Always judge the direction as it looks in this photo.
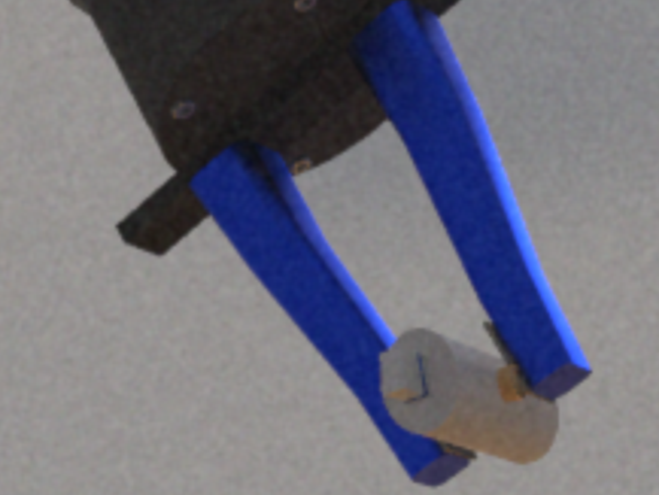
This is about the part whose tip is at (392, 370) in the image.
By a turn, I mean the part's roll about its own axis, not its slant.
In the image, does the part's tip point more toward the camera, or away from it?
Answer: toward
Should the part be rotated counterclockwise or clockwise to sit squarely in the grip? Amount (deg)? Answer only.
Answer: counterclockwise, 19°
